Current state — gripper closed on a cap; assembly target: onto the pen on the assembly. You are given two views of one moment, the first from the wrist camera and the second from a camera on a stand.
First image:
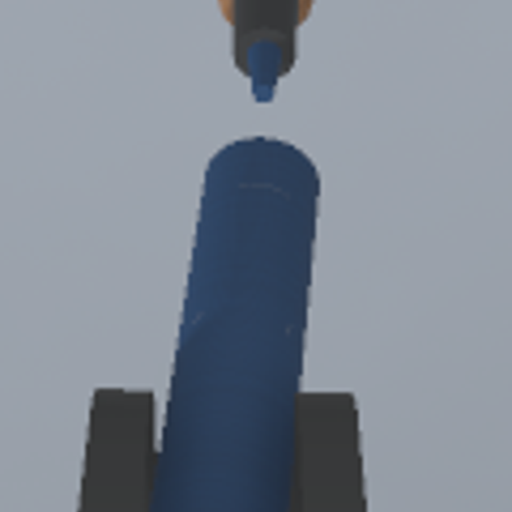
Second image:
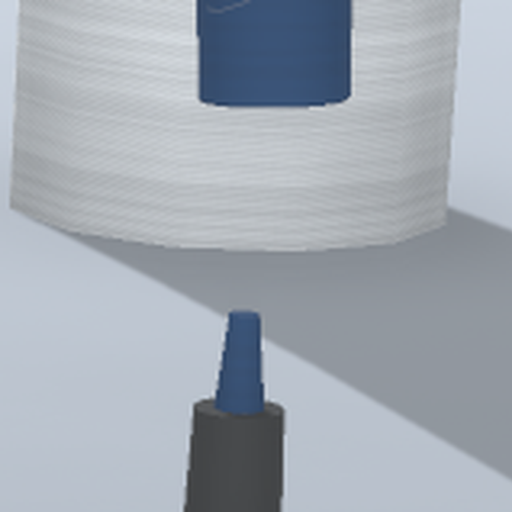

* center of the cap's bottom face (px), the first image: (262, 180)
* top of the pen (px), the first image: (263, 94)
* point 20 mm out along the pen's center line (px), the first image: (261, 209)
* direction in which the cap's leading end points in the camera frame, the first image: [0.11, -0.76, 0.64]
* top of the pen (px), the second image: (244, 313)
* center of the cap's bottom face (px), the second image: (274, 100)
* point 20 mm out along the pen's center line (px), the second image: (259, 62)
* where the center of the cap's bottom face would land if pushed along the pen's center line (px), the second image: (261, 314)
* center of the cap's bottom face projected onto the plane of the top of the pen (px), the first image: (264, 84)

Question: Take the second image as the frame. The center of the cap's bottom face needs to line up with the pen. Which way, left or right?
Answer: left

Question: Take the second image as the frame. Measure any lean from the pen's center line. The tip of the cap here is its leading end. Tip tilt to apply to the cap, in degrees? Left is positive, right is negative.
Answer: +3°

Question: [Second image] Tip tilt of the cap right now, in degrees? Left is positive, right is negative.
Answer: -3°

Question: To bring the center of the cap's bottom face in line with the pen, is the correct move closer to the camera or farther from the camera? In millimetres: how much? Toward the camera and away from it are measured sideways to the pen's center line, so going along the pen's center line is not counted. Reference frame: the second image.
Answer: closer, 0.2 mm

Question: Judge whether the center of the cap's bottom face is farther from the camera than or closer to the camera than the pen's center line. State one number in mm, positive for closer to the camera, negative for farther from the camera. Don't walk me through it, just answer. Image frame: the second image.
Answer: -0.2
